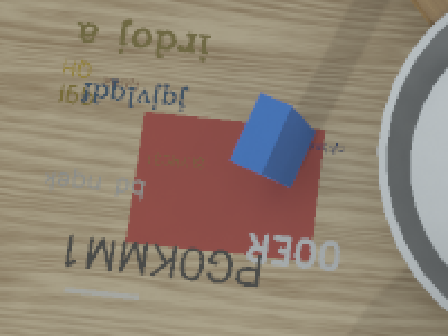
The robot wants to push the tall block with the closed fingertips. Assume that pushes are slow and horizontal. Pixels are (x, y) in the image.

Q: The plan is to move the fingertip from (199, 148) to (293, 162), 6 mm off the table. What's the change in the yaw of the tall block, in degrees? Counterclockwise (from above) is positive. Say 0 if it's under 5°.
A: 46
